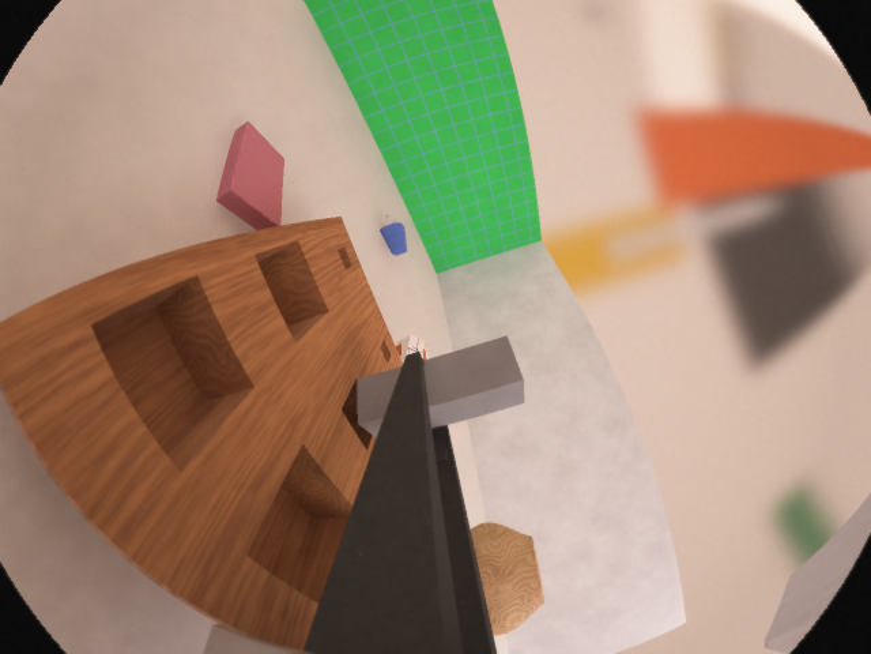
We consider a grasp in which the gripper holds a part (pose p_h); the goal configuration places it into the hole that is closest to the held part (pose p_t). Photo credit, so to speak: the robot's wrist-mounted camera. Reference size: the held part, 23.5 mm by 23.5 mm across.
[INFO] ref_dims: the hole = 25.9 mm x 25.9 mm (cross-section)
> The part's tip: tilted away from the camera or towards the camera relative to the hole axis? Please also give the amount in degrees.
3° towards

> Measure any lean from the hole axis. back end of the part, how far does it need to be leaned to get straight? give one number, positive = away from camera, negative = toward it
-3°

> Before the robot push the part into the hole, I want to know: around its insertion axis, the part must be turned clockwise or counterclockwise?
Clockwise

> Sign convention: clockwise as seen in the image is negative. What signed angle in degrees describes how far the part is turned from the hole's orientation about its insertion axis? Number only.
28

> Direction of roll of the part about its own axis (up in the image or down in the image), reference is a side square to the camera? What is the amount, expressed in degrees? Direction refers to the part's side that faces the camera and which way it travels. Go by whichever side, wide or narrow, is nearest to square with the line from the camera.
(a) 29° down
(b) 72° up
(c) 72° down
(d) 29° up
d

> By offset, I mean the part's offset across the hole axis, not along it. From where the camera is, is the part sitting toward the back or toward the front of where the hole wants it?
back

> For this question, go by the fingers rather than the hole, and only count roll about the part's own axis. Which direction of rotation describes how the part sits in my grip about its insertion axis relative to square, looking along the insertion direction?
Counterclockwise

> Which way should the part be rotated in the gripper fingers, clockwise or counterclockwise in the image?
Clockwise
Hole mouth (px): x=361, y=413
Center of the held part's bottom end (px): x=368, y=410
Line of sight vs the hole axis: 63°
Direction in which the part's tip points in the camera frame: [-0.95, 0.29, 0.12]
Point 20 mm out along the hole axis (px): x=399, y=405
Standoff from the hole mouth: 2.4 mm
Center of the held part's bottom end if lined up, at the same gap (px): x=365, y=412
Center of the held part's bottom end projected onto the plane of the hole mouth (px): x=364, y=411
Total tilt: 3°
